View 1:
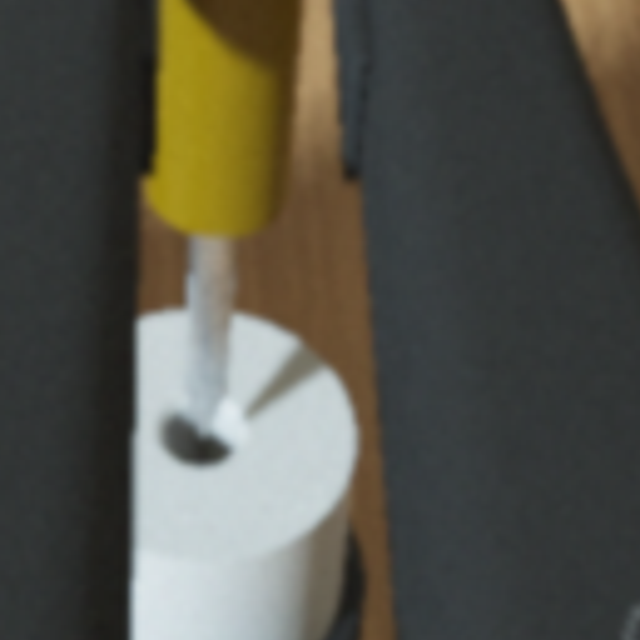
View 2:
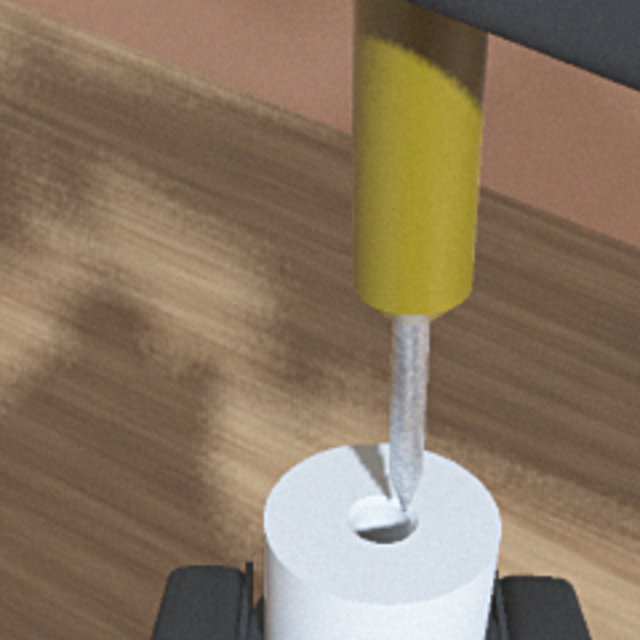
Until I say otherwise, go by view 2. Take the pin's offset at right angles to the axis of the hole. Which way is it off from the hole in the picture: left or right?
Right
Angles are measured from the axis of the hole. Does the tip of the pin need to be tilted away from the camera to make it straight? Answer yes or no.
yes
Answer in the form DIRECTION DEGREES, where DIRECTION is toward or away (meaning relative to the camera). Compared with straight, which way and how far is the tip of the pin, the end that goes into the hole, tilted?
toward 2
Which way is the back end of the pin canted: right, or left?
It's canted left.
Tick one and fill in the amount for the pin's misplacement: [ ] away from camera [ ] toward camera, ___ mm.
Toward camera, 0.7 mm
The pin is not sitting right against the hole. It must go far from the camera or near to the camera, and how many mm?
Far from the camera, by 0.7 mm.
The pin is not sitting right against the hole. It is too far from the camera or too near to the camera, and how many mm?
Too near to the camera, by 0.7 mm.
